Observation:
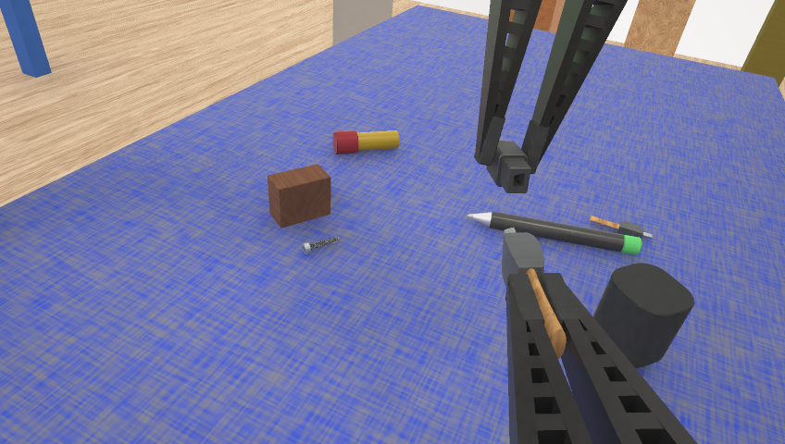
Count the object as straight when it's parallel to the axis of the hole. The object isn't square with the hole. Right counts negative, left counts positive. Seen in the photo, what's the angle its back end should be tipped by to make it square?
-4°

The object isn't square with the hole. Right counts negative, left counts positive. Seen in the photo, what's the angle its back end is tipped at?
4°

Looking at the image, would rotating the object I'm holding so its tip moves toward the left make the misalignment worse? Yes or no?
No

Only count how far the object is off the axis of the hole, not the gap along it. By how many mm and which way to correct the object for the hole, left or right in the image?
8.6 mm right

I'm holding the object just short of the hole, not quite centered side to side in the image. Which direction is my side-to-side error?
Leftward.

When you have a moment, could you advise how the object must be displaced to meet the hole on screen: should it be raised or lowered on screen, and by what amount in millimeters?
Raised, 8.5 mm

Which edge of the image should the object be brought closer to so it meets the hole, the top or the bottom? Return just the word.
top

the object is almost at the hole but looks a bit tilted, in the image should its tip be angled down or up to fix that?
its tip should be angled up.

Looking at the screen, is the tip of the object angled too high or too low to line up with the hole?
Too low

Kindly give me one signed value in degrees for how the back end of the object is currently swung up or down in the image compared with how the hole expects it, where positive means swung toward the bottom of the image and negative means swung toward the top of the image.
-2°
